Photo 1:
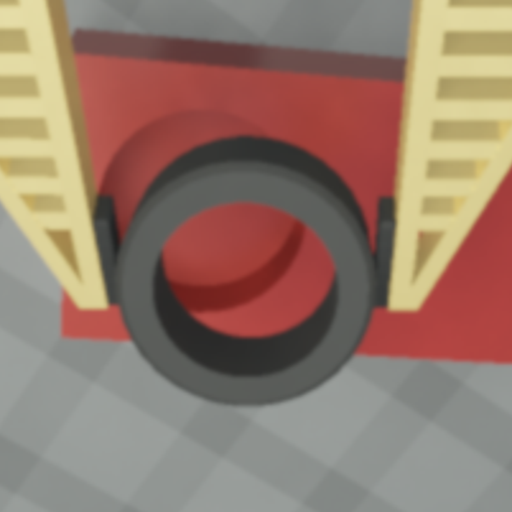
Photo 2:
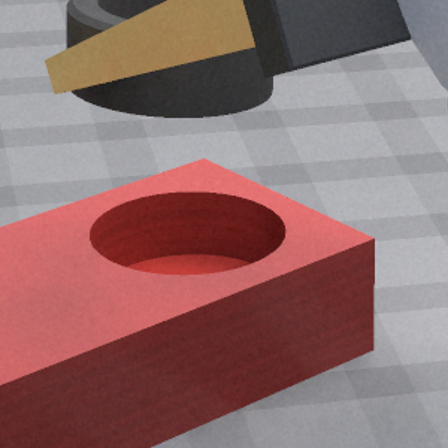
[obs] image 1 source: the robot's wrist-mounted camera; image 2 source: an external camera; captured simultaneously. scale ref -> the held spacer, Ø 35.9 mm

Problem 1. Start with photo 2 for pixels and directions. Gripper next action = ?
Swing the held spacer's rear end 3.6 deg to the left and 3.5 deg nearer to the camera, pivoting on its leading end. Shift the held spacer 2.2 mm to the right and 7.3 mm further from the camera. Then slide it straight in.
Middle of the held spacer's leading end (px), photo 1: (249, 257)
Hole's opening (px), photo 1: (202, 215)
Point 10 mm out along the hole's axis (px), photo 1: (203, 234)
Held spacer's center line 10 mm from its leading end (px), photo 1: (246, 281)
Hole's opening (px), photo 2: (188, 231)
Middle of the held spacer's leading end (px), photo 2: (170, 84)
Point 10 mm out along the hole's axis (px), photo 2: (186, 182)
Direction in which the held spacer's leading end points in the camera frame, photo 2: [-0.08, 0.90, 0.42]
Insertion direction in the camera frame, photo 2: [-0.03, 0.87, 0.49]
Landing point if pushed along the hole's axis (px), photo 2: (176, 249)
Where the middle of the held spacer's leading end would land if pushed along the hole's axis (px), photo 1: (240, 193)
